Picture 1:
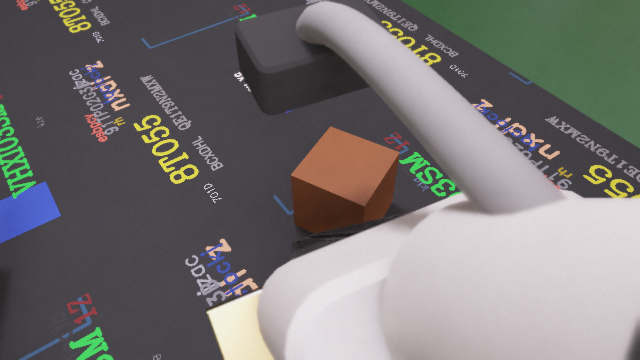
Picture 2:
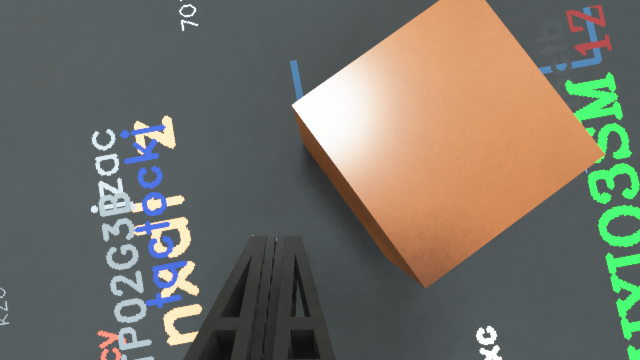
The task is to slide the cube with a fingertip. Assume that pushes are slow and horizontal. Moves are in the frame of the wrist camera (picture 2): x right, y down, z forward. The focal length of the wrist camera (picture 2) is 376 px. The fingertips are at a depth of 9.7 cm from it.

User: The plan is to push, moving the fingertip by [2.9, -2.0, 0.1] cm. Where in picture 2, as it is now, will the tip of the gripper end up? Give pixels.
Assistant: [388, 172]

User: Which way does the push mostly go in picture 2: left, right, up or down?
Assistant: right

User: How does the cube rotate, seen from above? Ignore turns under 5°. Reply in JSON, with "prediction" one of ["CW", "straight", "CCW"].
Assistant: {"prediction": "straight"}

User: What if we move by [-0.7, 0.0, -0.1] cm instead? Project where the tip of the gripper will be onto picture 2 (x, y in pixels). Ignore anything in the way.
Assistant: [251, 248]

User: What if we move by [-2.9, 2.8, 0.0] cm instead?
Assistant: [166, 355]

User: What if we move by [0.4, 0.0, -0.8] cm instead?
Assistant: [288, 254]

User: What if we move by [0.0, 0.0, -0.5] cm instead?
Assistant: [275, 251]

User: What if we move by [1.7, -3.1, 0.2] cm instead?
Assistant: [344, 128]

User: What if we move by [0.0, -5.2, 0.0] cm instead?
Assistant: [277, 46]
